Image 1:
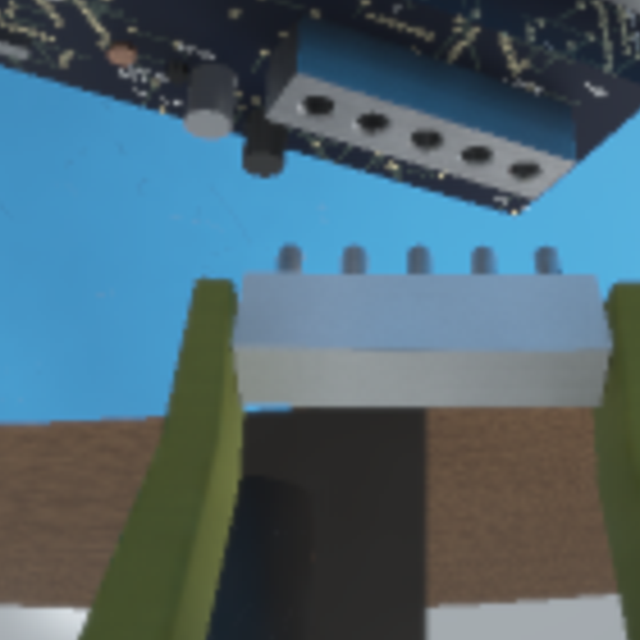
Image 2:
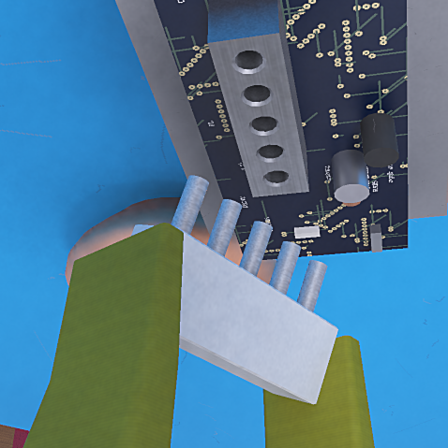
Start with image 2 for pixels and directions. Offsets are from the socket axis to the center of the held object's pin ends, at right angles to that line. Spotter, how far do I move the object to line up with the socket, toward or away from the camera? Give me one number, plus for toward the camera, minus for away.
+1.8 mm

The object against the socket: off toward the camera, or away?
away

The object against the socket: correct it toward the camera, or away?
toward the camera

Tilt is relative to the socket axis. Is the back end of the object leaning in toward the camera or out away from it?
away

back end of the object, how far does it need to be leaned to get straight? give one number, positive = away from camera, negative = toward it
-14°

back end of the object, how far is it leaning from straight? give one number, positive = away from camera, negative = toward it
+14°

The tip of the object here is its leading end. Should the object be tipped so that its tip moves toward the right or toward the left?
Its tip should move toward the left.

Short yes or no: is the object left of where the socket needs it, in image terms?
Yes

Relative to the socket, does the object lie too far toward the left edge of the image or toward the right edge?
It lies too far toward the left edge.

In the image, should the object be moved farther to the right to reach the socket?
Yes
